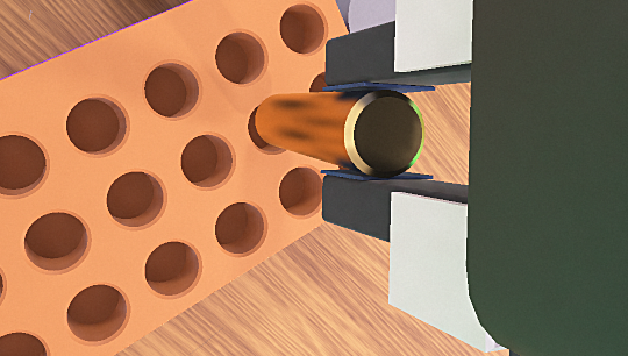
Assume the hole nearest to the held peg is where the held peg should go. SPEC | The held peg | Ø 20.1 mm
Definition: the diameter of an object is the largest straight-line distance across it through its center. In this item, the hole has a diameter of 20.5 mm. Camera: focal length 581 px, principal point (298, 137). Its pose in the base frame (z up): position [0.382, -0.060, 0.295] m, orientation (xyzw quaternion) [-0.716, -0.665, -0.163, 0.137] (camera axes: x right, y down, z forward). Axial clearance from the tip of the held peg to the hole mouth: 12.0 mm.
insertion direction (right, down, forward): [-0.42, -0.02, 0.91]
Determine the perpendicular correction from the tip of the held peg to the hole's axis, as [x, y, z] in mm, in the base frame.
[2.6, 1.8, 0.0]
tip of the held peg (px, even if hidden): (279, 120)
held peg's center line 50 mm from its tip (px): (322, 125)
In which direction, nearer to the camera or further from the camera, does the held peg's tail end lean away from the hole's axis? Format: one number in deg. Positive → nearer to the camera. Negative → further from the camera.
8
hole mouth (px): (272, 126)
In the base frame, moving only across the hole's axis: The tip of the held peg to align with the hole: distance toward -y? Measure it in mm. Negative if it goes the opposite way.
-2
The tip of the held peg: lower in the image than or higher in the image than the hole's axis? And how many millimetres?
higher, 2 mm
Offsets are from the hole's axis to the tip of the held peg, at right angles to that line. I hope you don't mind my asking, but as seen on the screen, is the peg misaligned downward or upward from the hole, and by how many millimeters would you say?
Upward, 2 mm
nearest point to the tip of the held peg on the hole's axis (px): (284, 126)
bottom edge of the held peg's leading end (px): (279, 142)
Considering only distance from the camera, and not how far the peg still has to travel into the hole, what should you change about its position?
Move it farther from the camera
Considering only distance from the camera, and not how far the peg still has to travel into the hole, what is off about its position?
It is too close to the camera
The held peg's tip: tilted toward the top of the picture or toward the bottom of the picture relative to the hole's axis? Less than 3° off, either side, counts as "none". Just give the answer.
none
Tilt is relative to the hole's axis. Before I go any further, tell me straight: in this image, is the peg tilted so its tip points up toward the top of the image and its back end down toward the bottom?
Yes
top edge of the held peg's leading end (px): (280, 98)
